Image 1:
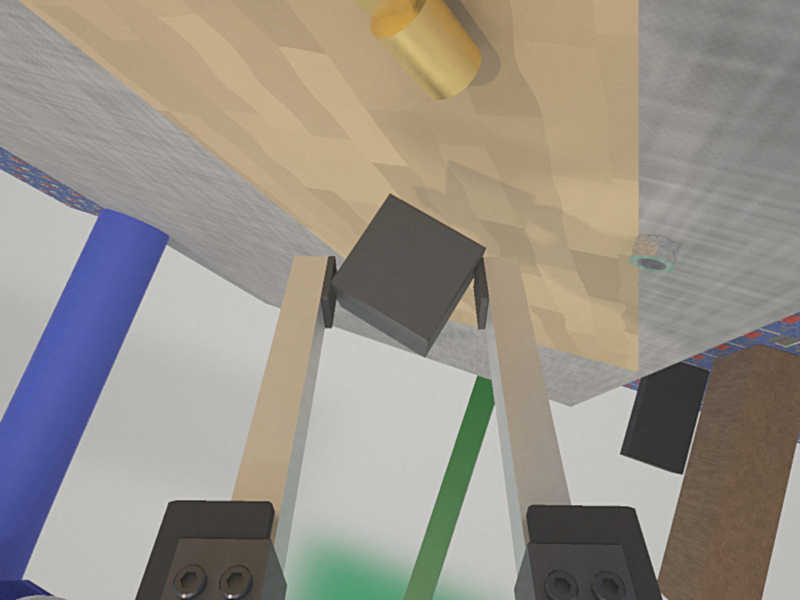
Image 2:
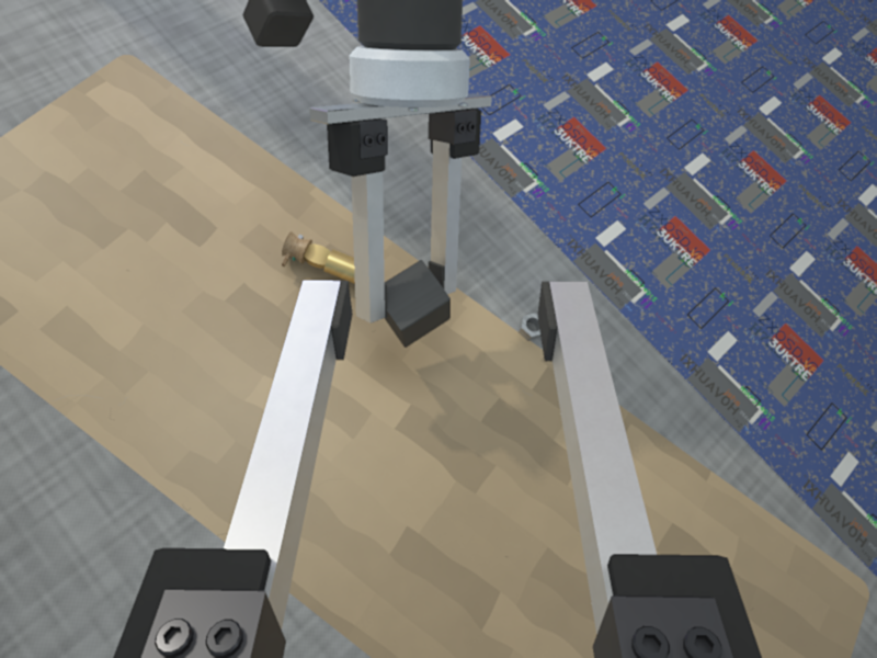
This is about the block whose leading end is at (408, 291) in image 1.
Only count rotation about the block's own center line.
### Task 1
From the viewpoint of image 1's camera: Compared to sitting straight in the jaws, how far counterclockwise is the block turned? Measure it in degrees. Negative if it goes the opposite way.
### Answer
-31

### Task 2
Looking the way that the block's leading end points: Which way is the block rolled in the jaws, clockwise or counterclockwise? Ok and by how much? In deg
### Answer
clockwise, 31°
